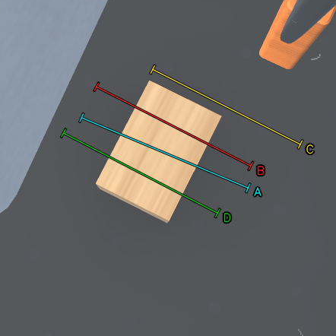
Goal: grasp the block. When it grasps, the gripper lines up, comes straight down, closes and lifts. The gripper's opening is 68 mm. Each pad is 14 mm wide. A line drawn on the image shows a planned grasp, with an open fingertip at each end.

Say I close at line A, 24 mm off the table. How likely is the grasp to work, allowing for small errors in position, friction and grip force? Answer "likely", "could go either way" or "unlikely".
unlikely
